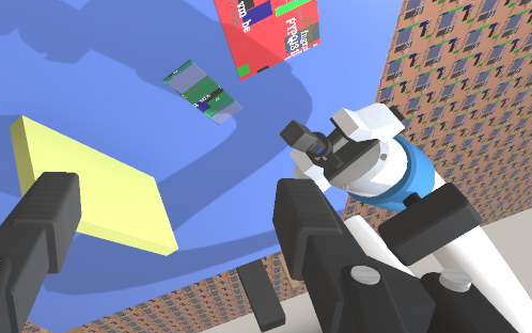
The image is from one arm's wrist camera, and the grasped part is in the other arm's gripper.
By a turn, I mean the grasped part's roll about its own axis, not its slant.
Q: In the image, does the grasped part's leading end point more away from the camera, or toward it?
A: Toward
